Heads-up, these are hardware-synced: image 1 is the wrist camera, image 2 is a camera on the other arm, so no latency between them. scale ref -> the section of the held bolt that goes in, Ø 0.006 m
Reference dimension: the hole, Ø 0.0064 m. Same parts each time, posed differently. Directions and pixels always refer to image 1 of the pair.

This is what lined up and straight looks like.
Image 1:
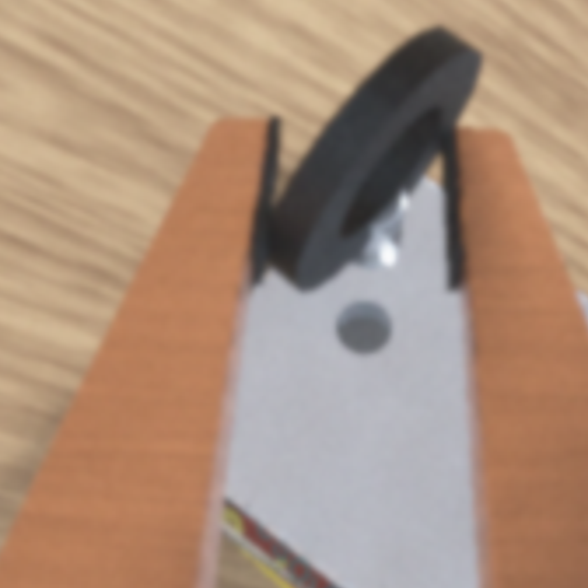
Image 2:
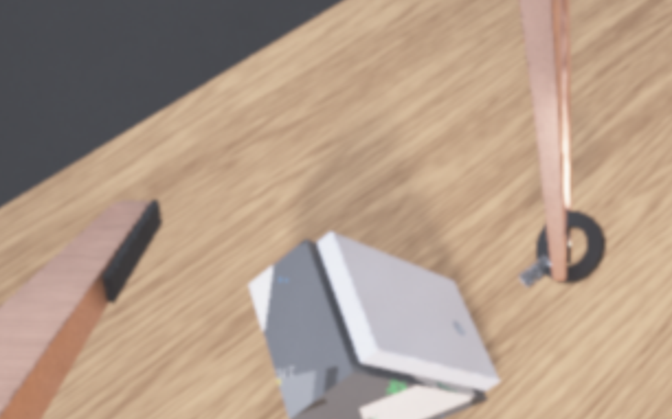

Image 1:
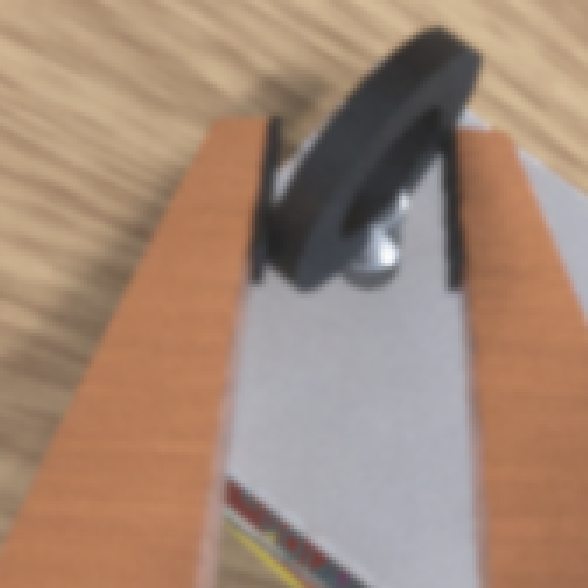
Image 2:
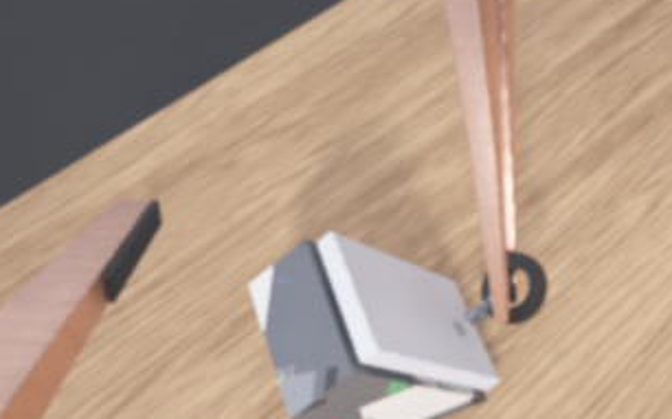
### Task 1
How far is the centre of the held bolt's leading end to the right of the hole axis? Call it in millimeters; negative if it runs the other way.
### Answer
0.0
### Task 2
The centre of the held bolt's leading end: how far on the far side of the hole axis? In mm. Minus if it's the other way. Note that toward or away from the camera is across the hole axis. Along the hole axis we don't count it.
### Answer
0.0
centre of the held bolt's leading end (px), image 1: x=369, y=241
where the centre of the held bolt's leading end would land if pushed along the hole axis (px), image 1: x=368, y=258

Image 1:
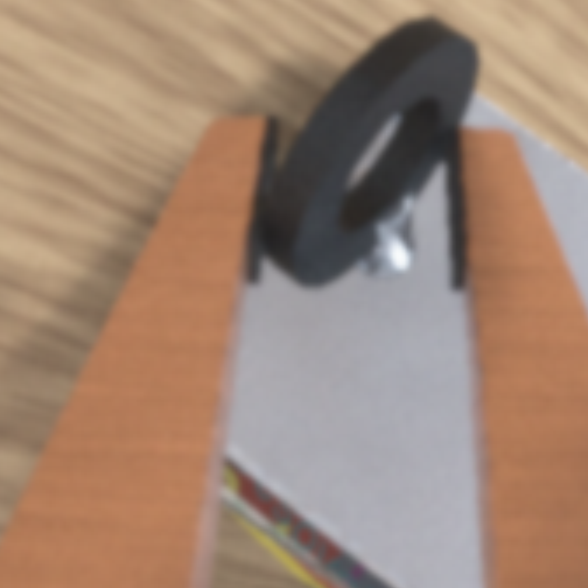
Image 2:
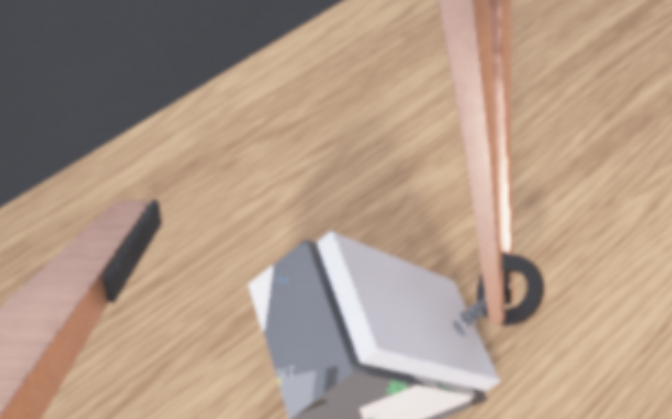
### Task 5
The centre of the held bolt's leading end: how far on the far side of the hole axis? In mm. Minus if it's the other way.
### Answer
-1.2
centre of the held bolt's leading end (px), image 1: x=382, y=248
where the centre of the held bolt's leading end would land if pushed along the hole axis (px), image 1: x=381, y=259

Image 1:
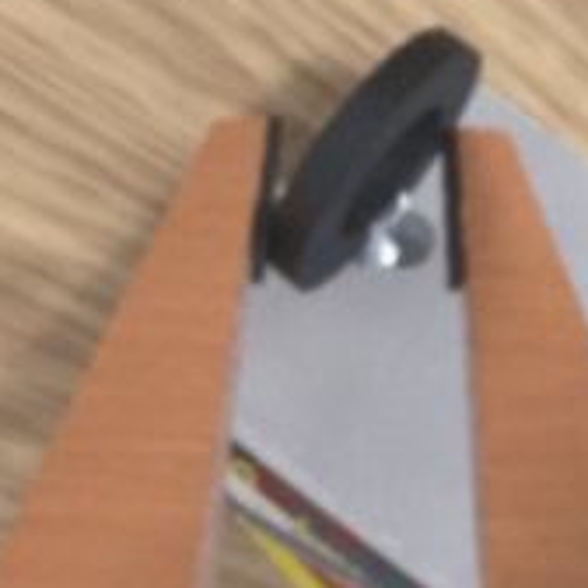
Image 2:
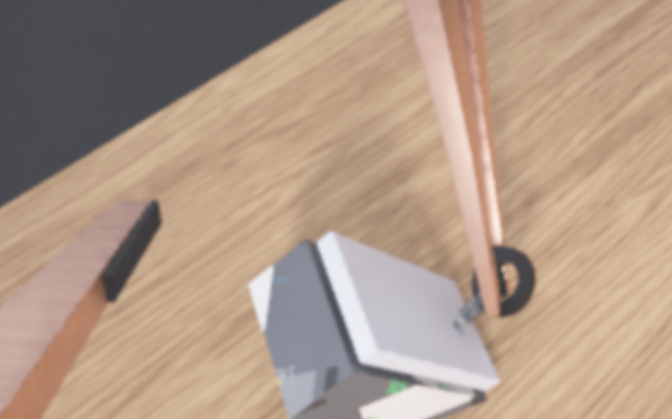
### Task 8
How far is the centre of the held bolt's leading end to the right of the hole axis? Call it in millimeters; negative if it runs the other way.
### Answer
-3.1
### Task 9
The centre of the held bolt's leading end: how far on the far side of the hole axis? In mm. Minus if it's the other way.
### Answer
-1.8
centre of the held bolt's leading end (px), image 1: x=369, y=241
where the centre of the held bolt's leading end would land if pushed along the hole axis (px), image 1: x=368, y=252
